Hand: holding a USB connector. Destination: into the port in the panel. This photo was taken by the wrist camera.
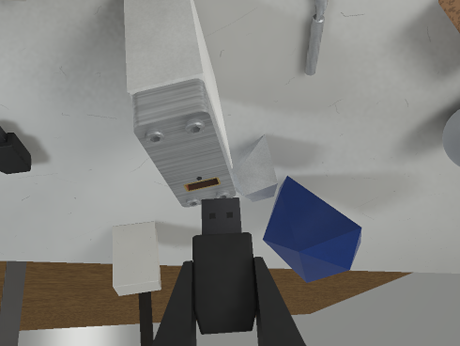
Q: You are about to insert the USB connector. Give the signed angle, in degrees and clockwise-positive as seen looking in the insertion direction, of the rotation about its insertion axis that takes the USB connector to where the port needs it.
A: -9°
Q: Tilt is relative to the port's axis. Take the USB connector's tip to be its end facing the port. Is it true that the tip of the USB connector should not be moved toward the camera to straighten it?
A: Yes
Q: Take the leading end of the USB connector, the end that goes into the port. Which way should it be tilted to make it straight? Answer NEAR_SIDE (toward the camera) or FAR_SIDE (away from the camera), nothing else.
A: FAR_SIDE
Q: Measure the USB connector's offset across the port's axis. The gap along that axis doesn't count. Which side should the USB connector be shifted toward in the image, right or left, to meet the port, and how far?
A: Left, 5 mm
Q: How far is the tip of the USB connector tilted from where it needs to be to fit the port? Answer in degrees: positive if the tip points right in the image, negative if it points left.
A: +6°
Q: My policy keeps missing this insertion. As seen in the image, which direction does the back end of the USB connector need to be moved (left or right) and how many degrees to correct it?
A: Right, 6 degrees
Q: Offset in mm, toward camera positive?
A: 21 mm
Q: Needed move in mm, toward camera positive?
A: -21 mm
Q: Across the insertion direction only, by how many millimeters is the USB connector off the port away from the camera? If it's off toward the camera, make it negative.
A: -21 mm
